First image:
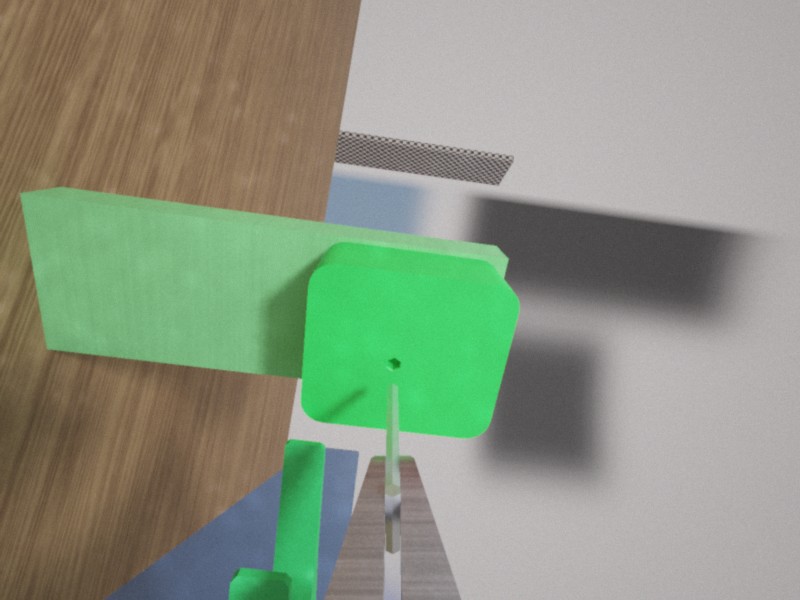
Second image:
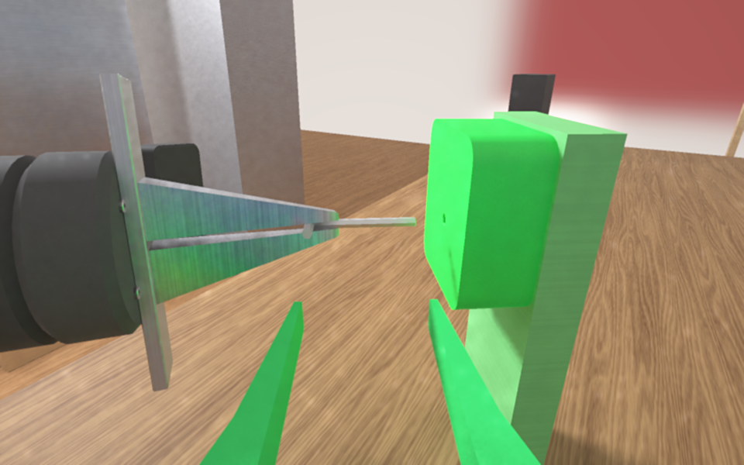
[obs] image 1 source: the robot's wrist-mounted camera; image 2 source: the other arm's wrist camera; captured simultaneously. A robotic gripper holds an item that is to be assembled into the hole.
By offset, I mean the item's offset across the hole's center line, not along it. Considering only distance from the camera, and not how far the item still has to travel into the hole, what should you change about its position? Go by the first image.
Move it closer to the camera
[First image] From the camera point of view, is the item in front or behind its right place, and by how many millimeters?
Behind, 1.7 mm
